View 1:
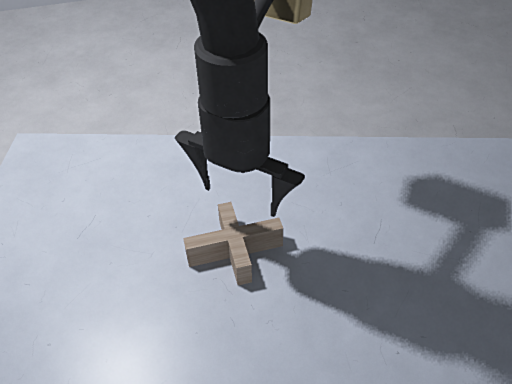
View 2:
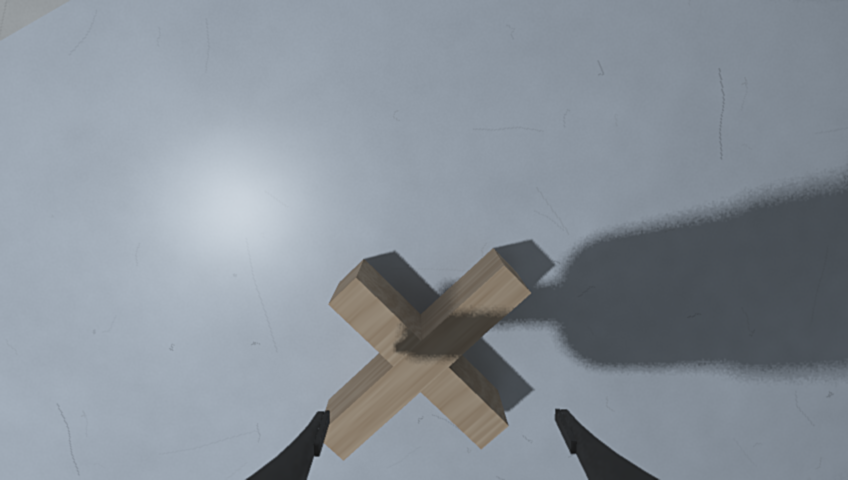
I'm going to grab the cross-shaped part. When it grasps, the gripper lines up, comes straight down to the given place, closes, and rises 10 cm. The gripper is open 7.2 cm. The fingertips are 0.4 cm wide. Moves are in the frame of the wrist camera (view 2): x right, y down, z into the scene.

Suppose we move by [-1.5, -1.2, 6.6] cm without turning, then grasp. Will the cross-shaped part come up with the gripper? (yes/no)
yes
